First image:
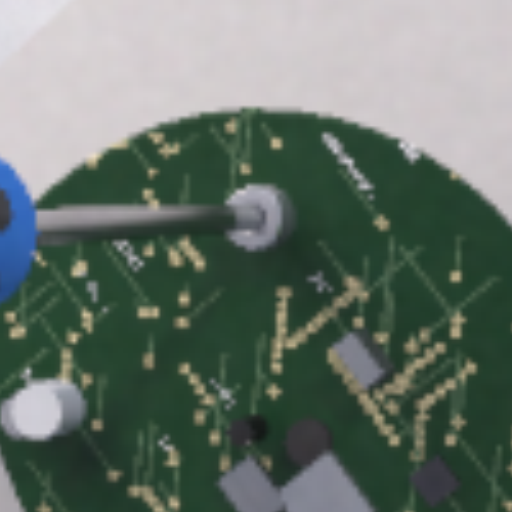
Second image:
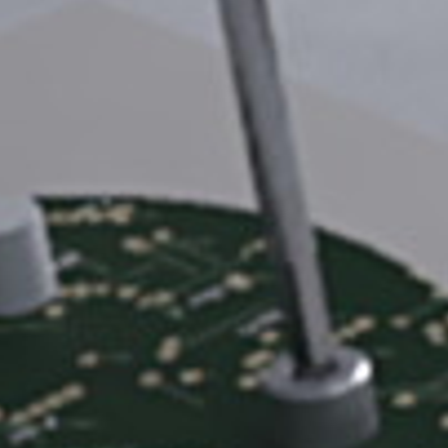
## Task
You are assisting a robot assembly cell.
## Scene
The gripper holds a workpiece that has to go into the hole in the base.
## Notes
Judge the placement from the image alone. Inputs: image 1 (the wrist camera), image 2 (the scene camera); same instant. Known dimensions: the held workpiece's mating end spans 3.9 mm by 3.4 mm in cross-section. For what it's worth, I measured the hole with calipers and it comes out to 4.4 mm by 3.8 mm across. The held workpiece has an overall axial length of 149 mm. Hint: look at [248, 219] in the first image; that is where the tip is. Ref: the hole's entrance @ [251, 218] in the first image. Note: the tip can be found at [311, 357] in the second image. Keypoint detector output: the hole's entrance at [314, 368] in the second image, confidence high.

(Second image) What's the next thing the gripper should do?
It's lined up and straight, so slide it straight in.
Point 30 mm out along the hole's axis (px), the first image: [168, 220]
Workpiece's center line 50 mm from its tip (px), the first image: [99, 225]
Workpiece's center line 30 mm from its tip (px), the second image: [247, 26]
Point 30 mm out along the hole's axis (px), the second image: [252, 38]
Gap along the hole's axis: 1.0 mm
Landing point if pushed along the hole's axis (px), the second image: [313, 368]
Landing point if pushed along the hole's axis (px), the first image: [251, 218]
